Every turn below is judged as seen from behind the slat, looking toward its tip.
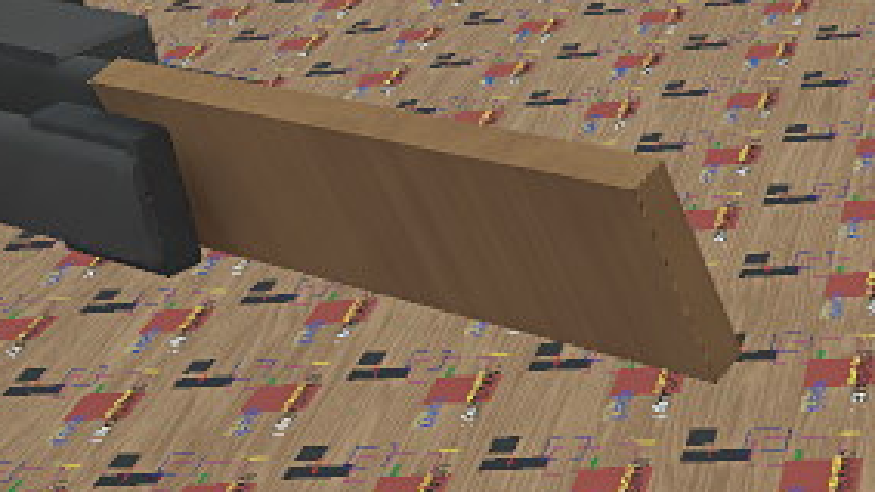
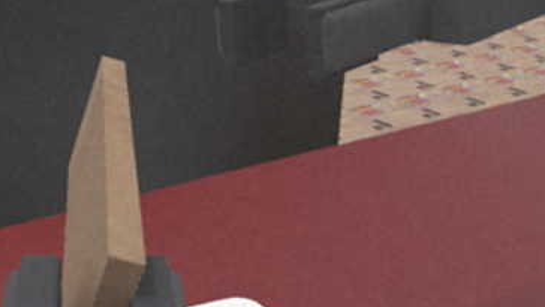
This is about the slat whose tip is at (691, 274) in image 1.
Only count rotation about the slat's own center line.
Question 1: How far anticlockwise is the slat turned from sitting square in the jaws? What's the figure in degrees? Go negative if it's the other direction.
-16
